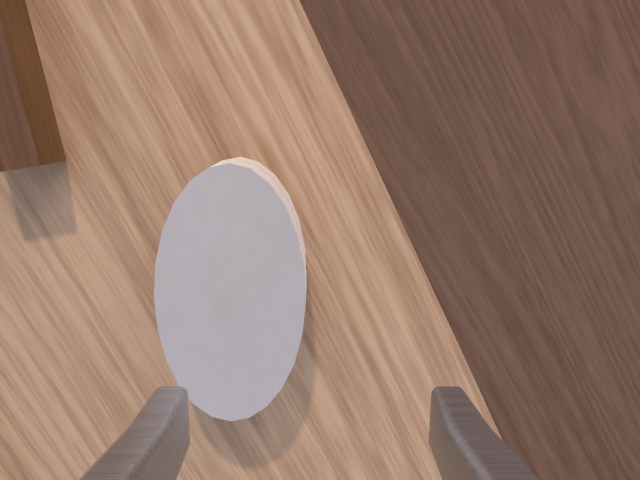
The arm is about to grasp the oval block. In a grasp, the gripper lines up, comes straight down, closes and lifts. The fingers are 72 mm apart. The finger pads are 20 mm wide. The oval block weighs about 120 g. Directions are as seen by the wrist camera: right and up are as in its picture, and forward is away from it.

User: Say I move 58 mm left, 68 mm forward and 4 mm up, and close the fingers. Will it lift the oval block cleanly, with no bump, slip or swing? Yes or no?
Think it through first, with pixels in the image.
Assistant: Open fingertips: (89, 355) and (260, 355)
Their height above the table: 6 mm
Way in: a finger hits the oval block at (255, 403).
Answer: No

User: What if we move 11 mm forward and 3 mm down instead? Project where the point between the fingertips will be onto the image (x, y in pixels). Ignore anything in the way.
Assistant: (310, 414)

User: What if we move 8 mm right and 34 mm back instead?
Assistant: (340, 465)
